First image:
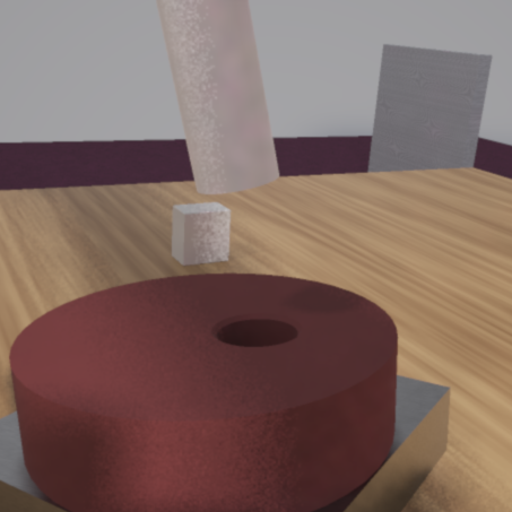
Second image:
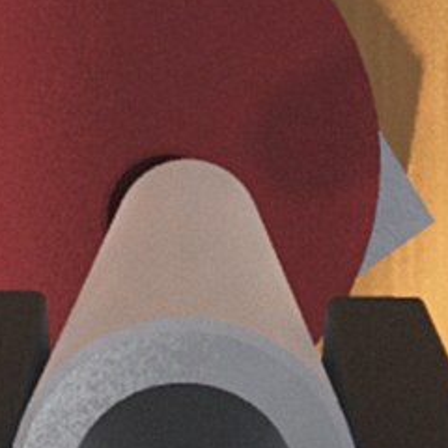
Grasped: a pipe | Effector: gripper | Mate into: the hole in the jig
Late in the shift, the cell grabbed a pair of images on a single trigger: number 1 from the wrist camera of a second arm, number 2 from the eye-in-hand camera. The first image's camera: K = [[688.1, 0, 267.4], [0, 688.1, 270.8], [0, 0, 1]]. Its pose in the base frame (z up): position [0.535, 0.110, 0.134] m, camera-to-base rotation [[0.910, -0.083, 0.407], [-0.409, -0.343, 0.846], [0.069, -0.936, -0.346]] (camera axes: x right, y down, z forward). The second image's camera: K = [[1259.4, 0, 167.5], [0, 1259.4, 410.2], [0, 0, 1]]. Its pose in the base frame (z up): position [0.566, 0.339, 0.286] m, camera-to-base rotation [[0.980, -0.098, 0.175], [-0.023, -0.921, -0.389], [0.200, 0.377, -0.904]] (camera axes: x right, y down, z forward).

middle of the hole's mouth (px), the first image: [257, 329]
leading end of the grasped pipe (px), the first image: [238, 182]
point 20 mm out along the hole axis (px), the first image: [255, 264]
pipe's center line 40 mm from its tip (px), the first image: [209, 34]
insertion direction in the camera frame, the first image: [0.02, 0.96, 0.29]
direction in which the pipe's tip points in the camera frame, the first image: [0.18, 0.93, 0.32]
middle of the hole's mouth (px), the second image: [168, 216]
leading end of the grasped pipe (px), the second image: [187, 232]
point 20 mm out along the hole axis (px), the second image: [183, 233]
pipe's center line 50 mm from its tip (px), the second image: [186, 287]
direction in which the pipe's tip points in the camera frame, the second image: [0.02, -0.27, 0.96]
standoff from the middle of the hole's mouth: 43.1 mm
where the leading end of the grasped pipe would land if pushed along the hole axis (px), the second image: [153, 197]
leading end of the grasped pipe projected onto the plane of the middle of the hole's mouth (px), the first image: [243, 326]

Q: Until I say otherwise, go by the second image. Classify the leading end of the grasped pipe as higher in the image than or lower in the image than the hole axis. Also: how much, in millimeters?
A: higher, 3.9 mm

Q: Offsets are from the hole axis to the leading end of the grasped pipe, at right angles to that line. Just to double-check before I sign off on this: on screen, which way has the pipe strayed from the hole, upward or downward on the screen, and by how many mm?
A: Upward, 3.9 mm

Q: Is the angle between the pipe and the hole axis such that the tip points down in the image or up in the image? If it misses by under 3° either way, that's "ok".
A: ok

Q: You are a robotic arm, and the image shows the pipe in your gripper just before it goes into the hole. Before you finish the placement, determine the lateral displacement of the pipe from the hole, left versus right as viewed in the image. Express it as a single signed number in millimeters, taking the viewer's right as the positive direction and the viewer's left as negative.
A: -2.9 mm

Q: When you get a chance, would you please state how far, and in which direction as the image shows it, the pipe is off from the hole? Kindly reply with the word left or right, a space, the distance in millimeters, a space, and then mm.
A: left 2.9 mm

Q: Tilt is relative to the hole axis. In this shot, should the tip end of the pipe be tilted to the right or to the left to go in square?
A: It should be tilted to the left.

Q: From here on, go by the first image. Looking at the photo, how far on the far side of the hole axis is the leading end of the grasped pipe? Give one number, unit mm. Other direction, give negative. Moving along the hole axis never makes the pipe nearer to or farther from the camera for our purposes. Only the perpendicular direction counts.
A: 2.7

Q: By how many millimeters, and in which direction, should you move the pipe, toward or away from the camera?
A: 2.7 mm toward the camera

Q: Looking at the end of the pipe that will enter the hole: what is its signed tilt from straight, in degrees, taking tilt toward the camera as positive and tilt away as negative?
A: -1.6°
